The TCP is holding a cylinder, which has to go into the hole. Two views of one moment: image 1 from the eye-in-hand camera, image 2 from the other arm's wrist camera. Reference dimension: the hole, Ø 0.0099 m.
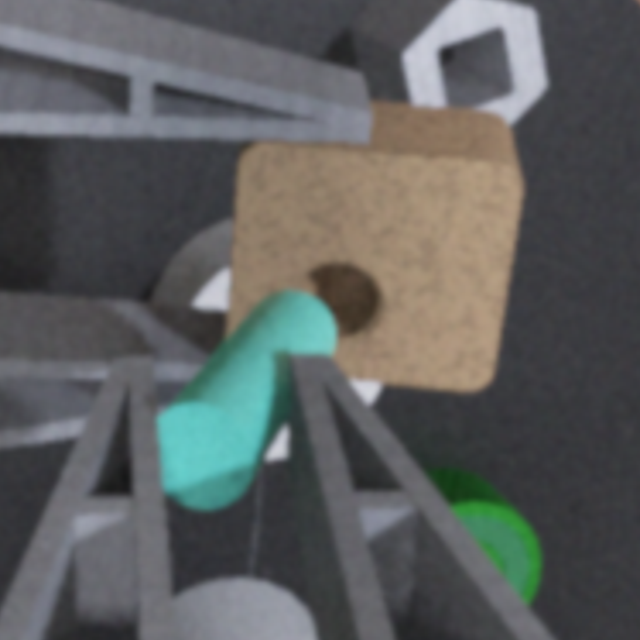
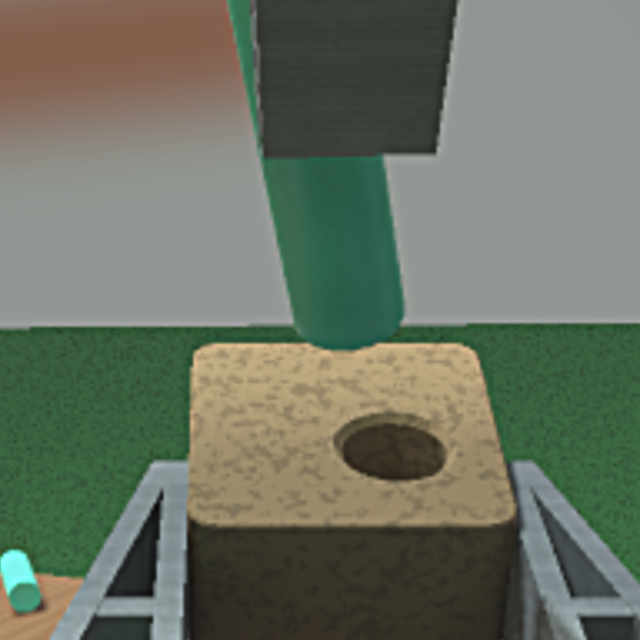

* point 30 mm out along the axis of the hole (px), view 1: [332, 446]
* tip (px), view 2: [349, 312]
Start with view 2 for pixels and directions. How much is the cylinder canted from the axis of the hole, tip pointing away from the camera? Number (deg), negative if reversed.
13
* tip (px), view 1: [290, 333]
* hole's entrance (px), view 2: [395, 445]
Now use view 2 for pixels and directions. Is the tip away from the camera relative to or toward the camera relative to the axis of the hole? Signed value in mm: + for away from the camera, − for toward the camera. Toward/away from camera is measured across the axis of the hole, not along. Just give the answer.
-5.5
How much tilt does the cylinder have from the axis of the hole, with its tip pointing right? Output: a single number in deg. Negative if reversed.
9
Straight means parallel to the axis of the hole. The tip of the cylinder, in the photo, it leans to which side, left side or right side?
right
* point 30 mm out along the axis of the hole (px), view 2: [413, 150]
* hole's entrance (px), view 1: [334, 305]
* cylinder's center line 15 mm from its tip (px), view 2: [324, 173]
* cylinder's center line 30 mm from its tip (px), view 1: [217, 432]
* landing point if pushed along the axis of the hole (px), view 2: [342, 476]
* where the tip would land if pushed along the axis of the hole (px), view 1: [295, 260]
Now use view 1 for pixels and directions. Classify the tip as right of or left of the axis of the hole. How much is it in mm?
left, 4.7 mm
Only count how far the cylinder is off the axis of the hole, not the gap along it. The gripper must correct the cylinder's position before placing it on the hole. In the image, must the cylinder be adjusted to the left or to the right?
To the right
